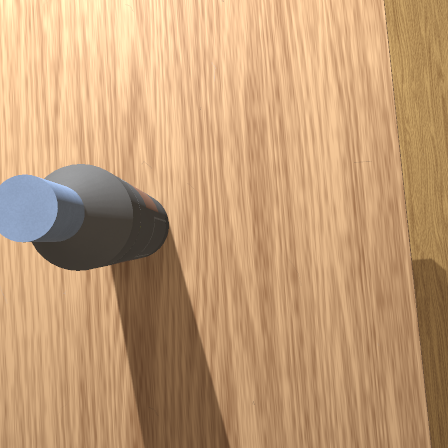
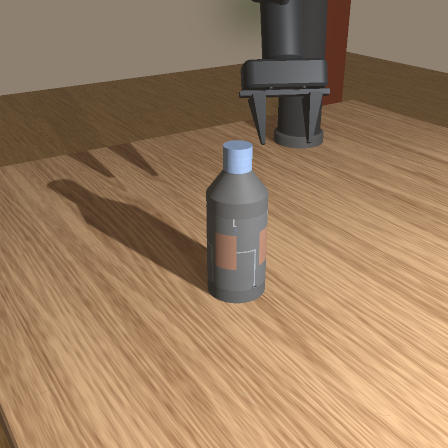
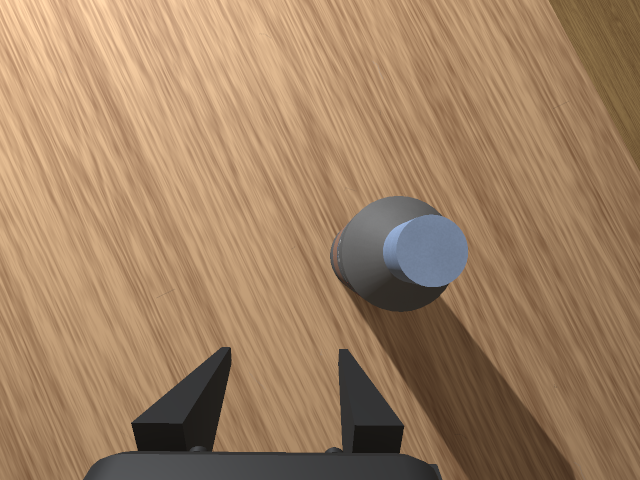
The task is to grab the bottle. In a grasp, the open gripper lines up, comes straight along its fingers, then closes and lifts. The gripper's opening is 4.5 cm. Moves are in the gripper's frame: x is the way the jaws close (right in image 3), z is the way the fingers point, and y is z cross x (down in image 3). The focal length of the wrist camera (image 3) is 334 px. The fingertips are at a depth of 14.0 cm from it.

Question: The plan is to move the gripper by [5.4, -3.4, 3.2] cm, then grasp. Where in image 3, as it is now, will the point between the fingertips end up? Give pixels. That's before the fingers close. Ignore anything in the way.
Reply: [404, 254]

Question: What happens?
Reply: It's held firmly, and lifts cleanly.
